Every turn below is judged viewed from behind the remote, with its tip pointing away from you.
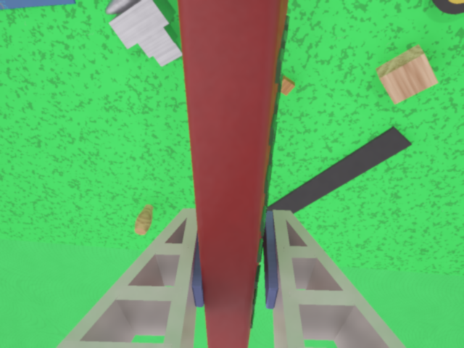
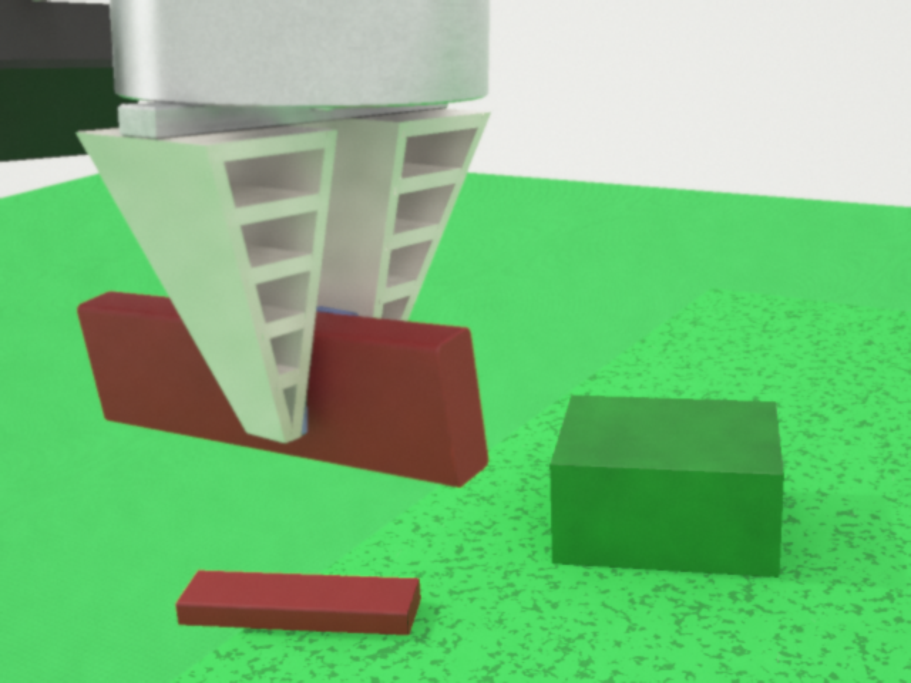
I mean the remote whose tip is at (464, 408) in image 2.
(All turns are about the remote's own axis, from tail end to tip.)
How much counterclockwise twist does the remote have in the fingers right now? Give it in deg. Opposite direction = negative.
-8.9

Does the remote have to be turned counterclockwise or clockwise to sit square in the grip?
Counterclockwise
